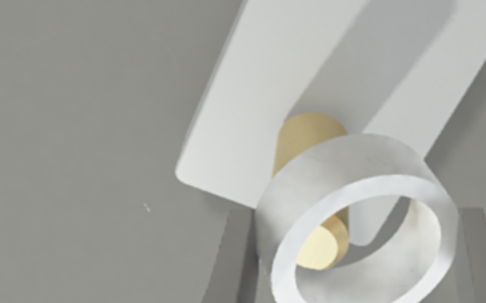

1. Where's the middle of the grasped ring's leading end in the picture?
(343, 212)

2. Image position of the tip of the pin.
(305, 248)

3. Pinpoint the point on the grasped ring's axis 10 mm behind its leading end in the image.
(368, 256)

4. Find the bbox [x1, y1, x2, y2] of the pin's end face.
[273, 223, 337, 271]

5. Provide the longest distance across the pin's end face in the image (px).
63

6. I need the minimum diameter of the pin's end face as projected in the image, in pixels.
48

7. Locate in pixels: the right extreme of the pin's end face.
(337, 249)

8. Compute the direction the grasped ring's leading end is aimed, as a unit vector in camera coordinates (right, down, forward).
[-0.37, -0.56, 0.74]

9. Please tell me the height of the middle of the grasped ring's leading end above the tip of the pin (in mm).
13

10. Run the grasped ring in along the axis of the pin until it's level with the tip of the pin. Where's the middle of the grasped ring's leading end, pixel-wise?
(344, 160)

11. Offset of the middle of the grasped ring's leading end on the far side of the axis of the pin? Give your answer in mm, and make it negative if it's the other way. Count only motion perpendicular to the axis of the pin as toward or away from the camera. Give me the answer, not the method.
-19

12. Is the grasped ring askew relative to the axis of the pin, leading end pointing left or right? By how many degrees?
20 deg left

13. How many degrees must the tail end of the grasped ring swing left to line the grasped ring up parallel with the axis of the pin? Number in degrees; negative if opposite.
+20

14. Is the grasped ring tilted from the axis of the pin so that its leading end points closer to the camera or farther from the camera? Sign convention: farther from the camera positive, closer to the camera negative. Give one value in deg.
-1

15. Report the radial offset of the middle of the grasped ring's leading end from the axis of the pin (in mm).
19
